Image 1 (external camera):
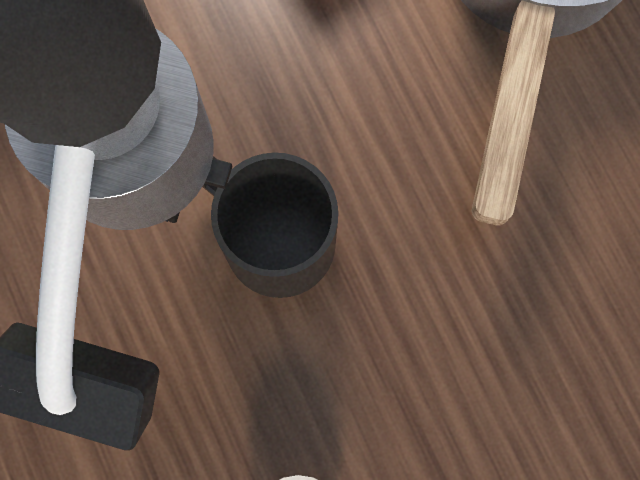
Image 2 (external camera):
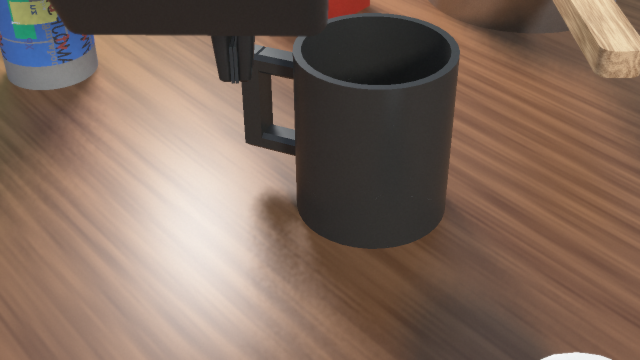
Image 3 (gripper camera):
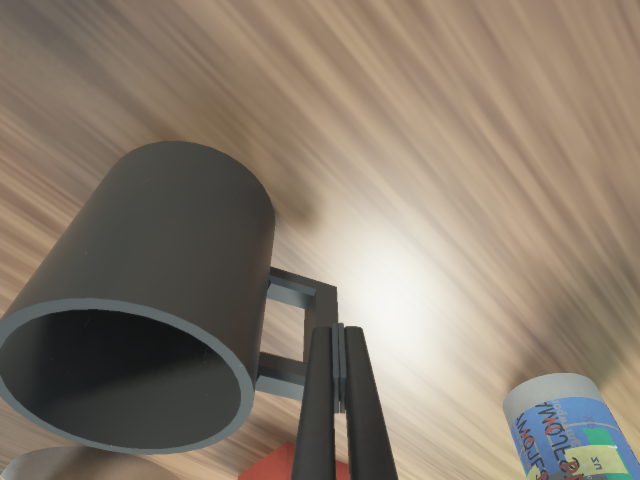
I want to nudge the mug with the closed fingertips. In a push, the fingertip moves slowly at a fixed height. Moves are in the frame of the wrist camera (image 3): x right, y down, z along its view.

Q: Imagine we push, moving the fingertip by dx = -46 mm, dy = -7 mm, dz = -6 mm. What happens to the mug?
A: It slides, and turns counterclockwise by about 30° (seen from above).

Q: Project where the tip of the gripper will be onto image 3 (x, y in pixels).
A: (154, 318)

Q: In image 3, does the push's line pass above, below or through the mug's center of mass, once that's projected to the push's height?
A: Above it

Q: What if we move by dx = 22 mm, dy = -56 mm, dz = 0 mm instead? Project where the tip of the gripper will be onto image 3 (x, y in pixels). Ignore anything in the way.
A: (419, 131)

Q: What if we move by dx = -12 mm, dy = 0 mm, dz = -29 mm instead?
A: (280, 373)
